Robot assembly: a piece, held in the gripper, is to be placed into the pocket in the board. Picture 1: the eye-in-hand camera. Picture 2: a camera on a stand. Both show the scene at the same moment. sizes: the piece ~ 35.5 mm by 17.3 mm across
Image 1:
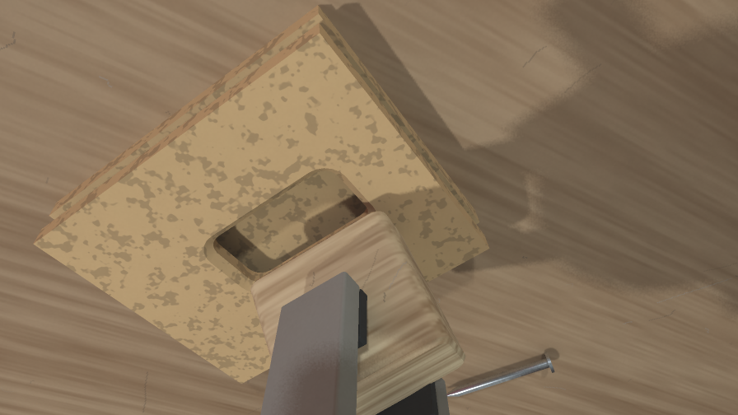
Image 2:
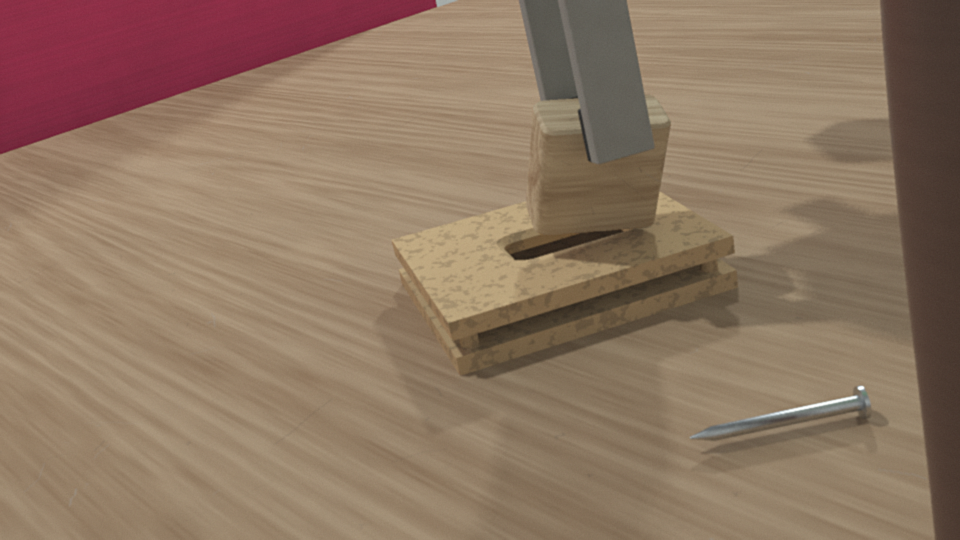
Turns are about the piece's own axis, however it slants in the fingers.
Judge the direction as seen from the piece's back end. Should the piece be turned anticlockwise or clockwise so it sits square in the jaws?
anticlockwise
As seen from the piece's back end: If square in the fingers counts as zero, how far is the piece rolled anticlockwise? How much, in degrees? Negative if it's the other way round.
-6
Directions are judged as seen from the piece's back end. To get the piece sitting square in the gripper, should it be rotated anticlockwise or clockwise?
anticlockwise
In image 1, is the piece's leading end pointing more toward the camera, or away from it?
away
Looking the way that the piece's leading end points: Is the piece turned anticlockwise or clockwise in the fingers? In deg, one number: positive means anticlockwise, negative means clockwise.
-6
